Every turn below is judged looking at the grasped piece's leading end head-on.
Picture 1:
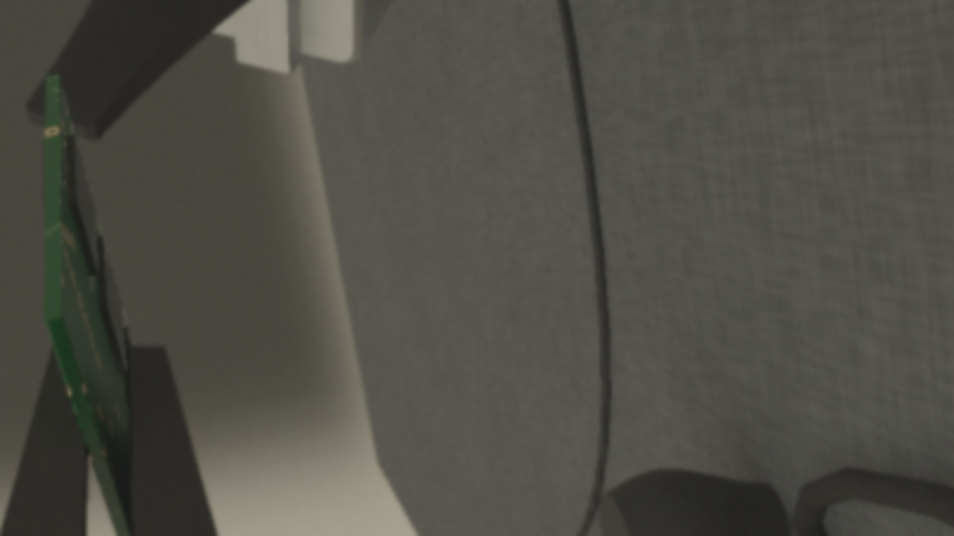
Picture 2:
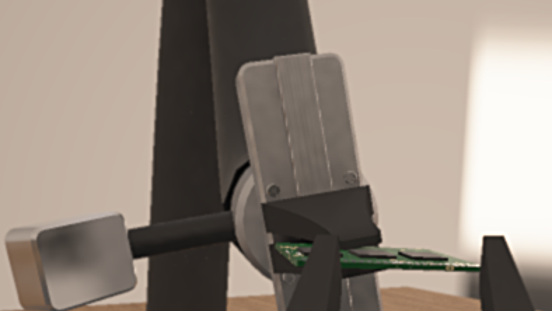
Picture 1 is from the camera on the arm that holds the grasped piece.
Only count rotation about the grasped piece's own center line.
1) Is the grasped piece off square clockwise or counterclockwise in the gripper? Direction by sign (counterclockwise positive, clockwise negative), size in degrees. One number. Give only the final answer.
-13.1
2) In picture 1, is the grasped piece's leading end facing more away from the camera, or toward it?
Away
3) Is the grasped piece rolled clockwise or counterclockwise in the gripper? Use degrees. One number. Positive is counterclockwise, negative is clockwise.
-13.1
